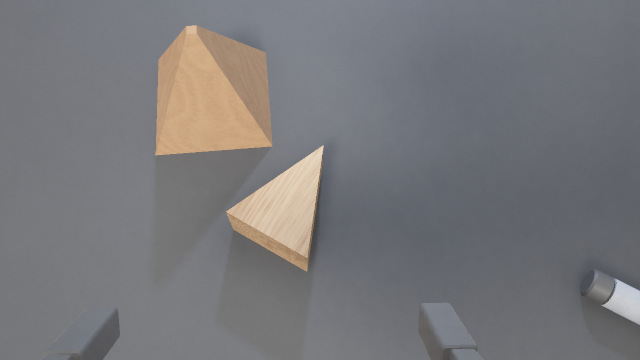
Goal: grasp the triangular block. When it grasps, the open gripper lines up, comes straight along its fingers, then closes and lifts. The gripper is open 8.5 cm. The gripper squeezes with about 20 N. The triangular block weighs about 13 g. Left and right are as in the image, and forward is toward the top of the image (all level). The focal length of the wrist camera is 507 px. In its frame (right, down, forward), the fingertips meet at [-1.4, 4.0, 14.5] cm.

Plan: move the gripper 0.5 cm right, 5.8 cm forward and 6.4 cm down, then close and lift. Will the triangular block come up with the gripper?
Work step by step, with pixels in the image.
Open fingertips: [200, 208] and [391, 207]
Their height above the table: 1.0 cm
Way in: clear.
The fingers overlap it by 1.9 cm from their tips.
Width at the pads: 3.7 cm
Once gripped, the pads press on it head-on.
Weight: about 13 g
Center of mass: [287, 212]
The pads can hold that.
Answer: Yes.

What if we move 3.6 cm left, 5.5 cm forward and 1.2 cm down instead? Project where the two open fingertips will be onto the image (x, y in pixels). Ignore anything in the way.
[52, 162] and [297, 161]

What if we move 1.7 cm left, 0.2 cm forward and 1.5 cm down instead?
[82, 321] and [355, 317]

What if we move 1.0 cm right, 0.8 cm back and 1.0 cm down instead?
[162, 354] and [447, 350]

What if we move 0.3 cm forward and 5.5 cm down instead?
[168, 334] and [389, 332]
